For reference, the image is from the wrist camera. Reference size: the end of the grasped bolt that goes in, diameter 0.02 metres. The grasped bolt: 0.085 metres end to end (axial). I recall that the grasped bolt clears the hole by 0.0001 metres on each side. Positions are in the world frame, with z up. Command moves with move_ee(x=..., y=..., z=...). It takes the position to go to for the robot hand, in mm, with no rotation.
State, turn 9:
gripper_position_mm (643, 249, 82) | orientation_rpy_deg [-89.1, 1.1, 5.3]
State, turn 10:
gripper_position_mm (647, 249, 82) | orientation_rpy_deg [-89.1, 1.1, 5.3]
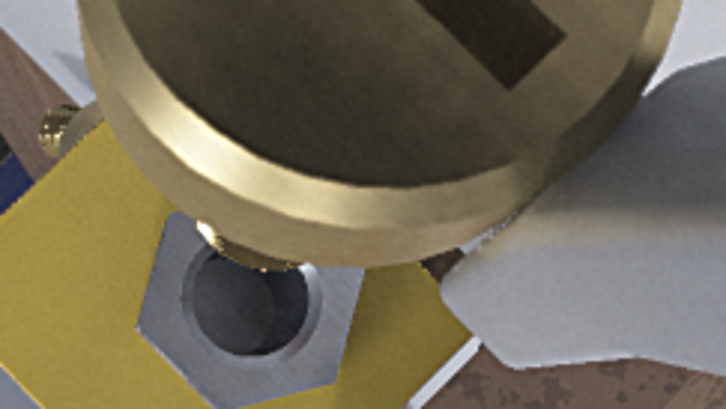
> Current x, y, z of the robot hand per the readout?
(647, 249, 82)
